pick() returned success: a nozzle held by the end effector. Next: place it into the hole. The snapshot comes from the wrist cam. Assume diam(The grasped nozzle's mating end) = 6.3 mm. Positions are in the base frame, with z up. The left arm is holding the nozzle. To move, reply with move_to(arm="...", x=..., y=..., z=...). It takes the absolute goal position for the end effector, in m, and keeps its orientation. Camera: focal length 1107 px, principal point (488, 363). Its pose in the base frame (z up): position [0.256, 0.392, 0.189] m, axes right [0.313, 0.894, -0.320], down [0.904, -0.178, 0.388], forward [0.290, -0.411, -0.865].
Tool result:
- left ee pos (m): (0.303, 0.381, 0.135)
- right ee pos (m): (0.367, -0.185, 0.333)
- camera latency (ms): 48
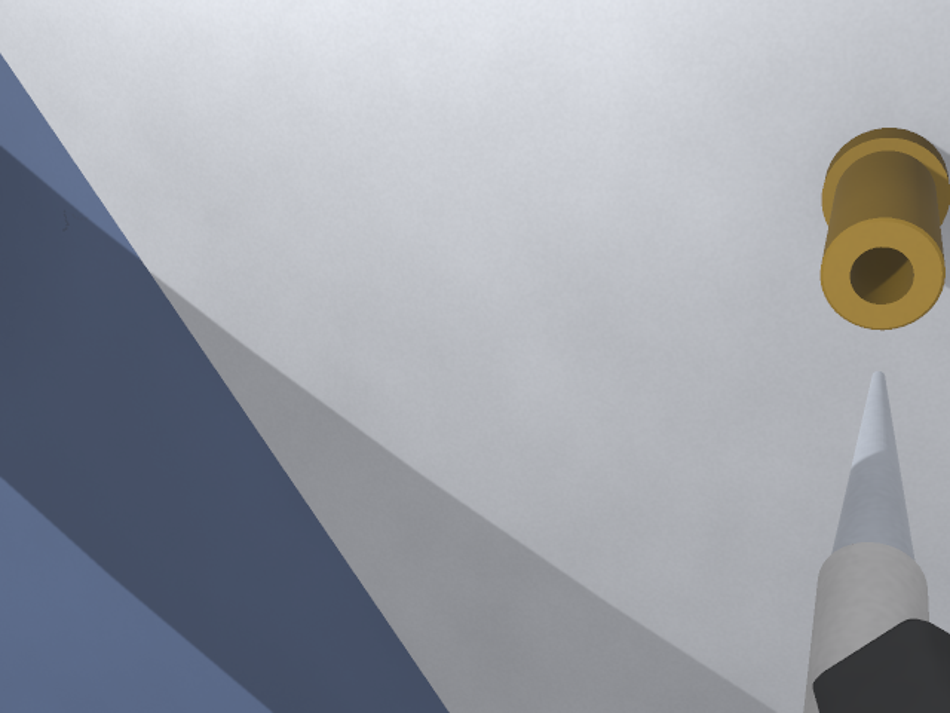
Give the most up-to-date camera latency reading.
48 ms

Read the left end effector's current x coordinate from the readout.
0.303
